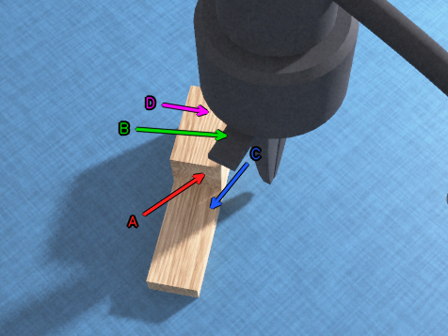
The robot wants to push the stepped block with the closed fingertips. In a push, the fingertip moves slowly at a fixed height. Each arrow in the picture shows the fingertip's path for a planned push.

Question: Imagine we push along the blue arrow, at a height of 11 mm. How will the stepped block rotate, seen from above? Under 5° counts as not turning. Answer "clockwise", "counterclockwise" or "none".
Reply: clockwise
